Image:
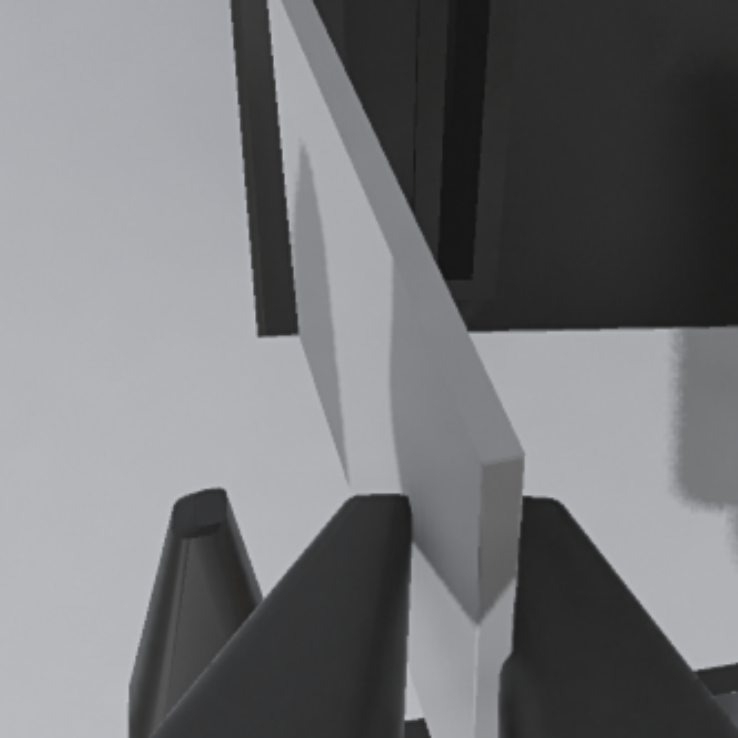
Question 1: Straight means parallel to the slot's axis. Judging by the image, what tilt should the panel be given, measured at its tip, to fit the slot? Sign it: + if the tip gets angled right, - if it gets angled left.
9.9°
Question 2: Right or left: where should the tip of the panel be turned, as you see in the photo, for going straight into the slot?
right
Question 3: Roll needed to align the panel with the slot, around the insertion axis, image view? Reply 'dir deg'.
cw 2.0
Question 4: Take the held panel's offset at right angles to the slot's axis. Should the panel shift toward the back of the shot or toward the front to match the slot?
Toward the front
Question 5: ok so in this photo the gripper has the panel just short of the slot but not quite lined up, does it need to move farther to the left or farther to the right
farther to the right
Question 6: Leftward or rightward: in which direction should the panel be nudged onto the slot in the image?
Rightward
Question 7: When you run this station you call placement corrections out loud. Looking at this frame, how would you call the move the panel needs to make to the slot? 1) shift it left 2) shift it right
2
